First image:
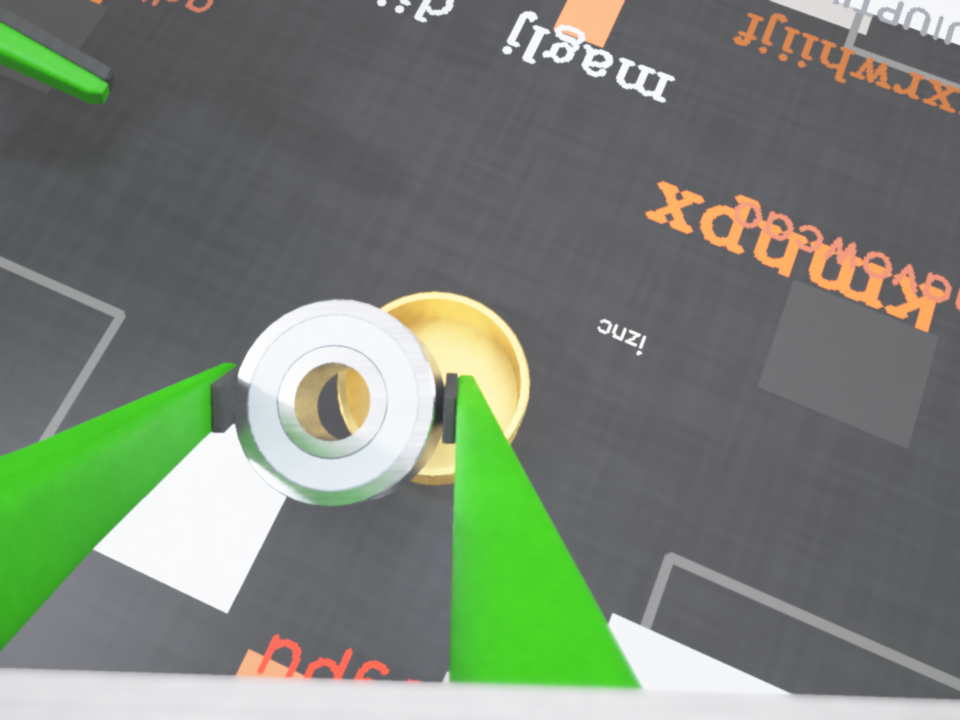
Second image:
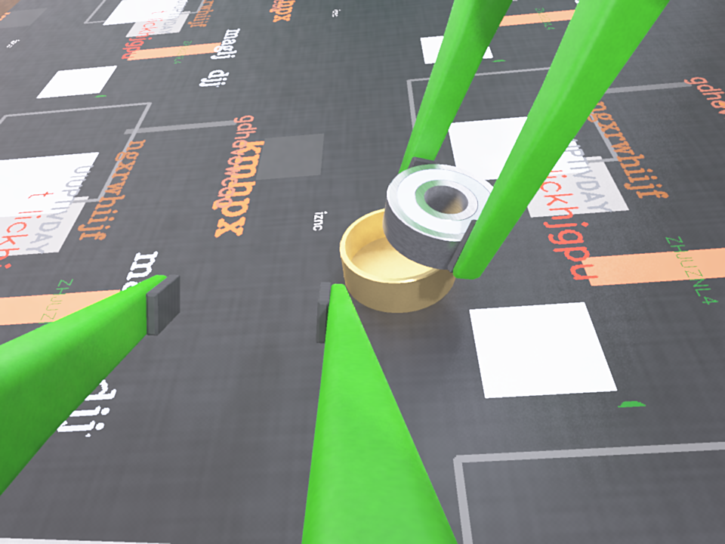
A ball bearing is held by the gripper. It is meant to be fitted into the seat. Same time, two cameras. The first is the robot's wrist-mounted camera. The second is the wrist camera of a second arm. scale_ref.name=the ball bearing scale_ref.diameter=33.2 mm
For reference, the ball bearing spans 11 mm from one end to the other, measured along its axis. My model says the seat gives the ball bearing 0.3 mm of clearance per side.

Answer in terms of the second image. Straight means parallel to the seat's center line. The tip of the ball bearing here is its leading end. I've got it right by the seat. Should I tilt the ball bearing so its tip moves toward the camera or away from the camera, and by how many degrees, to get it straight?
Tip toward the camera, 3°
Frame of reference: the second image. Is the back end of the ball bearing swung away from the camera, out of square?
No
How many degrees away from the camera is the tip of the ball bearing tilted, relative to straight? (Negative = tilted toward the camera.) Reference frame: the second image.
3°
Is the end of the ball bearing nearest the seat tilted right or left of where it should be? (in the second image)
left
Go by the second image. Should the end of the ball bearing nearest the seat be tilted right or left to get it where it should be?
right
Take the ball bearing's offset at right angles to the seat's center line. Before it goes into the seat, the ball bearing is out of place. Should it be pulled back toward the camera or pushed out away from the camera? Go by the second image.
Pushed out
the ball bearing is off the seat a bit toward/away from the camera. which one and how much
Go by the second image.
toward, 8.9 mm
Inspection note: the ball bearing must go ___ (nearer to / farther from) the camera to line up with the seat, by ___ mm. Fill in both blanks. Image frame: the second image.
Farther from, 8.9 mm
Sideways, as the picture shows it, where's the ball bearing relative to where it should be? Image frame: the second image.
Too far right
